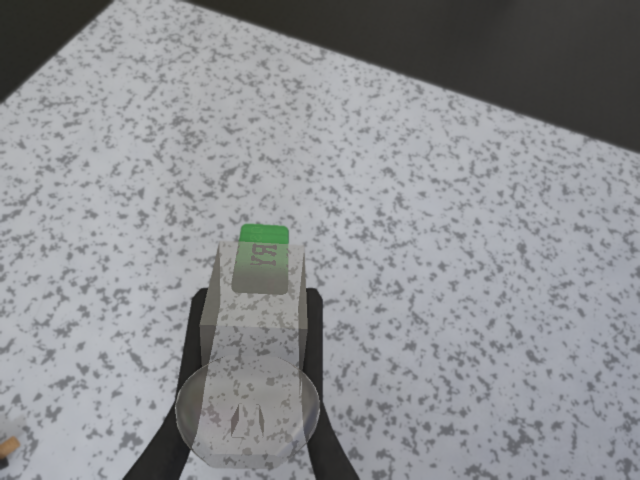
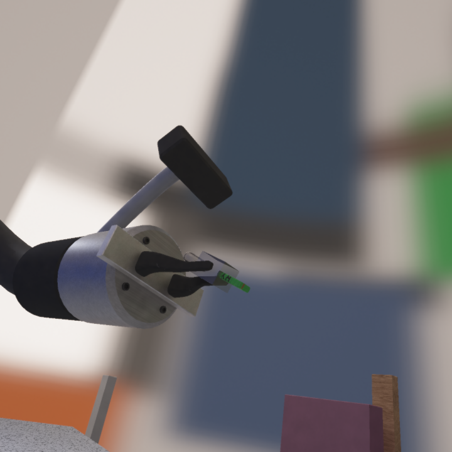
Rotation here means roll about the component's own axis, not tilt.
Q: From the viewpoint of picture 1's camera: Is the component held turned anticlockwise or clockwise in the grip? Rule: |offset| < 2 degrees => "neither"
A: clockwise
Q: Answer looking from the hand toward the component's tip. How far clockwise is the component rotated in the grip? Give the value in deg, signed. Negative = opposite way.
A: 6
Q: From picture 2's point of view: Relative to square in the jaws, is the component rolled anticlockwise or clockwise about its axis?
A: anticlockwise
